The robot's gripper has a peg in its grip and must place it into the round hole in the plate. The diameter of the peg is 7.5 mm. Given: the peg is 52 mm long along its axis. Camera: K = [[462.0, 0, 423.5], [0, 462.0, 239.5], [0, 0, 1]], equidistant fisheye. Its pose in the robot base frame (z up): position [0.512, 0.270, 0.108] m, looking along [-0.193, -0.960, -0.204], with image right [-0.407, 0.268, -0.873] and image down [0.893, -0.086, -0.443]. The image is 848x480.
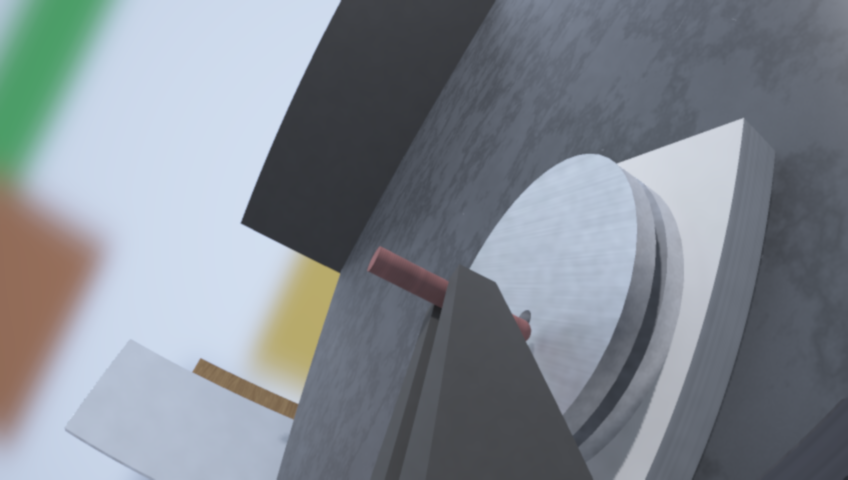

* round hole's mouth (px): x=522, y=322
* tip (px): x=528, y=335
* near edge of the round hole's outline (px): x=528, y=325
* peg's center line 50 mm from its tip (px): x=379, y=261
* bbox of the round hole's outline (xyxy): [514, 309, 531, 335]
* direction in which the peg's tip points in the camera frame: [0.86, 0.46, 0.21]
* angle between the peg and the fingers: 90 deg
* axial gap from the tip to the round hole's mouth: 2.2 mm
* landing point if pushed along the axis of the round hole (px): x=534, y=338

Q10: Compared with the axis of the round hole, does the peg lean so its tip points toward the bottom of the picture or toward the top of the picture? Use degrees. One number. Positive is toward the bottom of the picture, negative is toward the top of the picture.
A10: 1

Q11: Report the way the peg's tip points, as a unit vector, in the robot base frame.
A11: [0.02, -0.01, -1.00]

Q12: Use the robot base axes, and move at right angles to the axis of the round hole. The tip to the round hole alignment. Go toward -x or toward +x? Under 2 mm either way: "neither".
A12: -x

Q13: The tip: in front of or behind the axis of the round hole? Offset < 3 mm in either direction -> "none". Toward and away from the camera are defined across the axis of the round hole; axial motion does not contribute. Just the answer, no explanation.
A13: in front

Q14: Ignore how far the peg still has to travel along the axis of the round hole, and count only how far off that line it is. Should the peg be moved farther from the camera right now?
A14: Yes

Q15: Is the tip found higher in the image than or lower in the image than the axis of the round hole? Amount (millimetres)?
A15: lower, 3.0 mm

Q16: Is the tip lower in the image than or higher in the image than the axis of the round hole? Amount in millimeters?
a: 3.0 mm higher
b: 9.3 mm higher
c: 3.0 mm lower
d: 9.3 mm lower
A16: c

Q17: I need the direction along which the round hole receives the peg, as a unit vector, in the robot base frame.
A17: [0.00, 0.00, -1.00]

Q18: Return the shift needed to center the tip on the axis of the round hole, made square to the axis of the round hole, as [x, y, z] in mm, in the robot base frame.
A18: [-4.4, -11.1, 0.0]
